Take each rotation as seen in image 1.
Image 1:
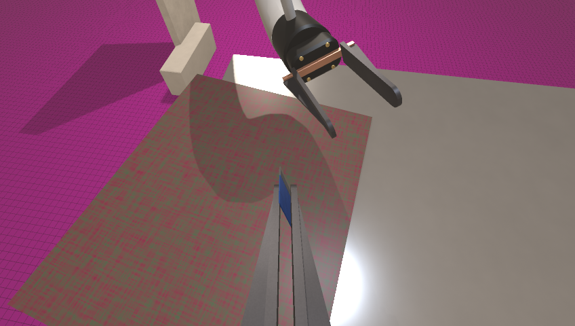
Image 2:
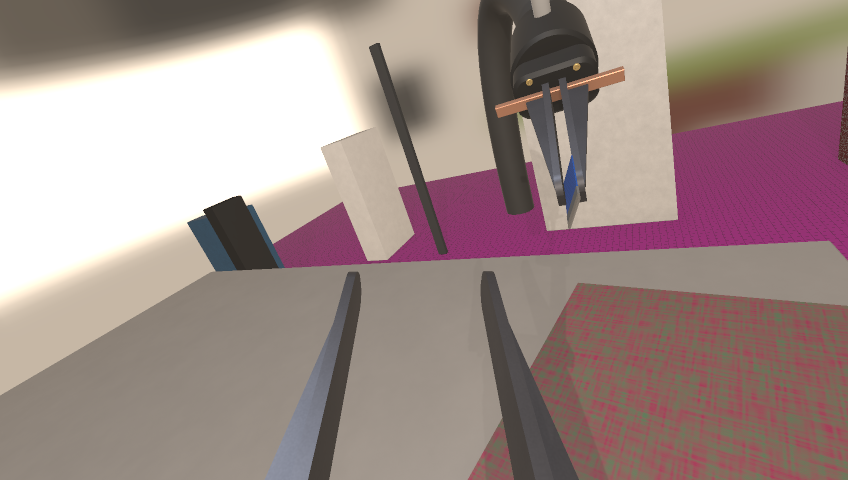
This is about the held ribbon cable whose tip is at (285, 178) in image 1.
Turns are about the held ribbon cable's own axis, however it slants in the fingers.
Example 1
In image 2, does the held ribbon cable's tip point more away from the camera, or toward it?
Toward
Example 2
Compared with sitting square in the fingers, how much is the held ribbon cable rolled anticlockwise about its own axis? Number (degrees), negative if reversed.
19.7
